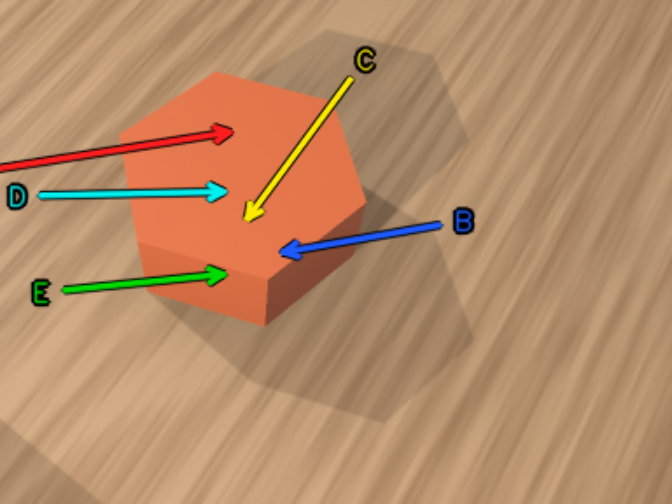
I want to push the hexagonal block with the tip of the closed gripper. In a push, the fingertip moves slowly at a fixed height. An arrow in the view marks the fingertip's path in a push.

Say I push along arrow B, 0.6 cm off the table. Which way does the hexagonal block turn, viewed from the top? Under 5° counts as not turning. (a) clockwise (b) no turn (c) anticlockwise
a
